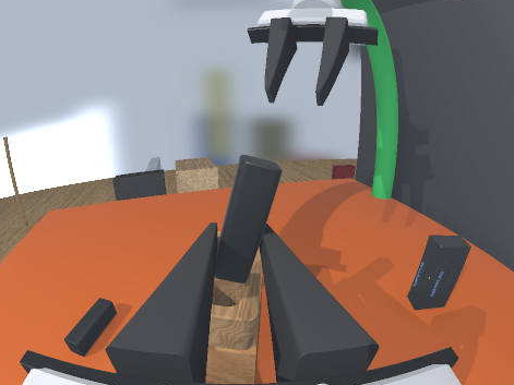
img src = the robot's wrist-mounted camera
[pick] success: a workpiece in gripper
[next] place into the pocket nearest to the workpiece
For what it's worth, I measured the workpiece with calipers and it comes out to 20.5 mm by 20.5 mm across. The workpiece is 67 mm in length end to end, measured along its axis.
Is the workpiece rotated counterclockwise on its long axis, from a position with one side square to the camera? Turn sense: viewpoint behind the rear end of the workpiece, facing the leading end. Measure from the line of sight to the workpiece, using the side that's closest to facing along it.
yes

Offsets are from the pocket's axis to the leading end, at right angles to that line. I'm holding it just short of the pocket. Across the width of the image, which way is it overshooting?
To the right.

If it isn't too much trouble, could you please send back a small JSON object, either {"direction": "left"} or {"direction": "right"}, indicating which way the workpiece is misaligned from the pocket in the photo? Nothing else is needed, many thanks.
{"direction": "right"}

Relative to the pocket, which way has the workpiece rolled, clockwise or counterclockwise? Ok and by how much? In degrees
counterclockwise, 7°

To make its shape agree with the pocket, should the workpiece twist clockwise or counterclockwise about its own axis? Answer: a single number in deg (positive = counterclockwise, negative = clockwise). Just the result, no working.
-7

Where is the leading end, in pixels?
(230, 271)

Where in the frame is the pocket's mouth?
(219, 290)

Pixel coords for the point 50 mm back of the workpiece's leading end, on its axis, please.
(252, 192)

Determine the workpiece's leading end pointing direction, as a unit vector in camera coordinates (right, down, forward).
[-0.23, 0.89, 0.39]

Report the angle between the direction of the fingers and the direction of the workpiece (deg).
89°

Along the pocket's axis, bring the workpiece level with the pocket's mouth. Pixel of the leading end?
(229, 287)

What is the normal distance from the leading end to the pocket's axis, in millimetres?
6.5 mm
